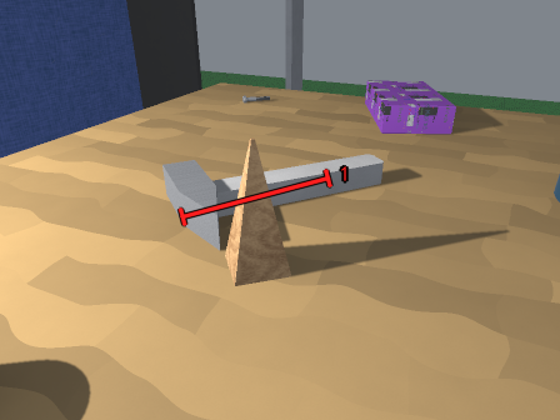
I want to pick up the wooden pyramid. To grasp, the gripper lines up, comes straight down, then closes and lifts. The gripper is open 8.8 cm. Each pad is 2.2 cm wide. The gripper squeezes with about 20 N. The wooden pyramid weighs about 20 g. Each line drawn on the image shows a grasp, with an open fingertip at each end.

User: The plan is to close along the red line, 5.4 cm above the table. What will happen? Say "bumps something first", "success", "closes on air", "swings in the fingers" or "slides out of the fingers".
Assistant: slides out of the fingers
